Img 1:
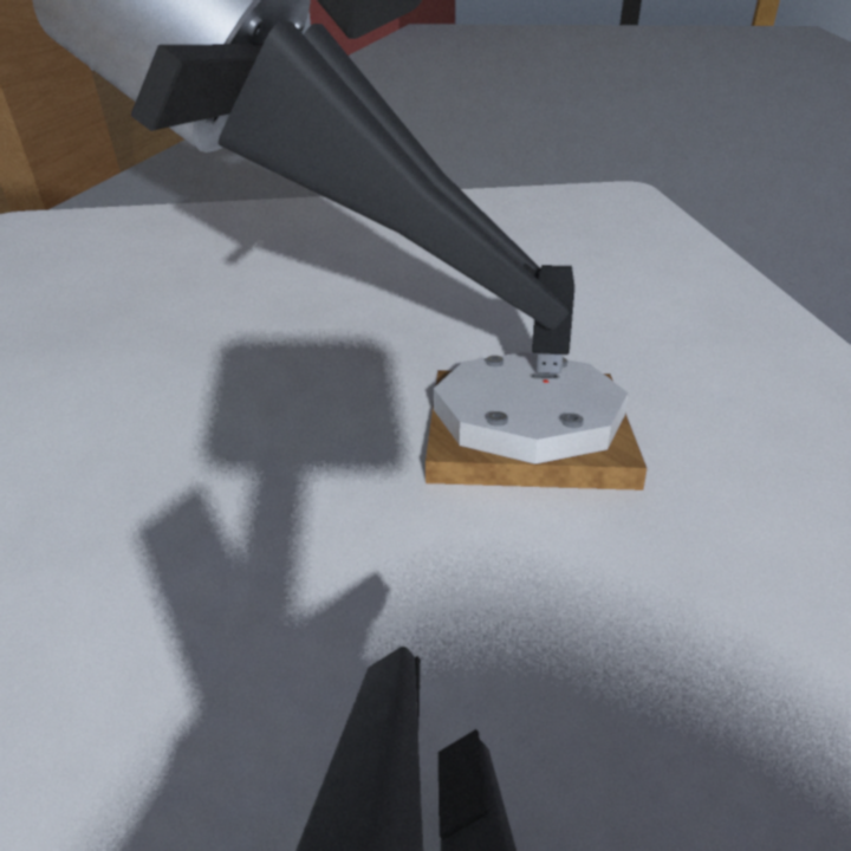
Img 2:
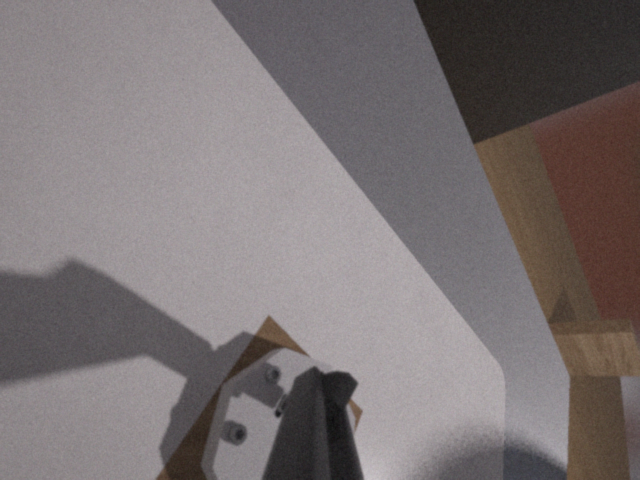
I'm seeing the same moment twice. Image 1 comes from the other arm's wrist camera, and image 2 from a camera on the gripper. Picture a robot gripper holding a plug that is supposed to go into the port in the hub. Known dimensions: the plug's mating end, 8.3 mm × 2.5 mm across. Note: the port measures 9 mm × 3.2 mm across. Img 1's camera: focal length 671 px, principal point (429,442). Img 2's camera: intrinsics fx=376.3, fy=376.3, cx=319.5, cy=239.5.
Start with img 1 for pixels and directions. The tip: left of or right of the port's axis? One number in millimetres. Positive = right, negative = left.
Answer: 1.3
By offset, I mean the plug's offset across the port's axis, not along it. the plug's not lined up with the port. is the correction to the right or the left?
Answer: to the left
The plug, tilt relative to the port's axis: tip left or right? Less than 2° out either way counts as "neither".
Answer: neither
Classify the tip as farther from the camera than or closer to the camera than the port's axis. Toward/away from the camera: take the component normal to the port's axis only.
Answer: farther
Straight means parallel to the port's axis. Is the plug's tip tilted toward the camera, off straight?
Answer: Yes.
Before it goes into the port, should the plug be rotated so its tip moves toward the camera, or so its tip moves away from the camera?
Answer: It should be rotated so its tip moves away from the camera.
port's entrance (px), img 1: (544,376)
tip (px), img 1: (549,372)
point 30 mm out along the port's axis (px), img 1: (552,289)
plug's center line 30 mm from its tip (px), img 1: (555,281)
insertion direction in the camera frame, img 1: [0.01, 0.86, 0.51]
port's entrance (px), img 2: (282,405)
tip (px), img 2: (285,401)
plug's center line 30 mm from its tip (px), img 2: (336,392)
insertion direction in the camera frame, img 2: [-0.66, 0.30, 0.69]
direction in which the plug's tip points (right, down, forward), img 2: [-0.57, 0.40, 0.72]
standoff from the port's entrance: 1.2 mm
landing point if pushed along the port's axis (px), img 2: (283,401)
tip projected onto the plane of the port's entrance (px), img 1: (548,375)
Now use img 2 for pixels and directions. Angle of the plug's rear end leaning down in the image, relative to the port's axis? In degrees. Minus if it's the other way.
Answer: -4
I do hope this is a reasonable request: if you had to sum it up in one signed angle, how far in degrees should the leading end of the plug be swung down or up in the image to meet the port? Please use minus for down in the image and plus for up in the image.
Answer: +4°
